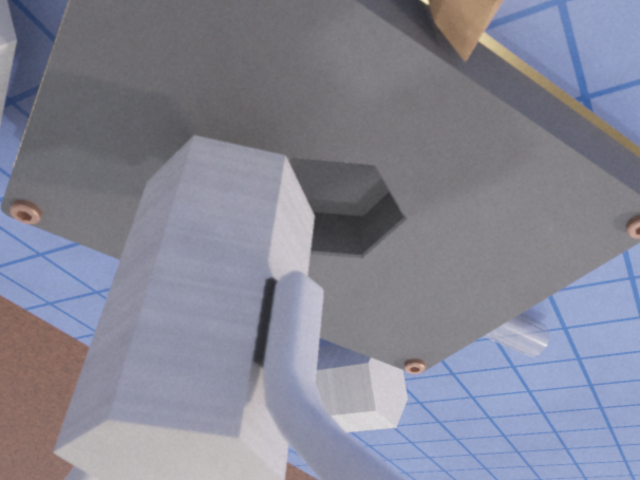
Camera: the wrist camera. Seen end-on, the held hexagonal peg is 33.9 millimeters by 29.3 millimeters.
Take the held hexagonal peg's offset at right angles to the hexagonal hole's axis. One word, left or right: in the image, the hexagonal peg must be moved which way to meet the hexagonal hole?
right
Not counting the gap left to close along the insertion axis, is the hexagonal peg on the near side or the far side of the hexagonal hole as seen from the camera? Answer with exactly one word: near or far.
near
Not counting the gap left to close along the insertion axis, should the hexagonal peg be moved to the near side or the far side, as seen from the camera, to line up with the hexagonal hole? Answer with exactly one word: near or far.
far
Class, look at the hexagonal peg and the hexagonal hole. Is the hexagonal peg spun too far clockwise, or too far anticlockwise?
clockwise
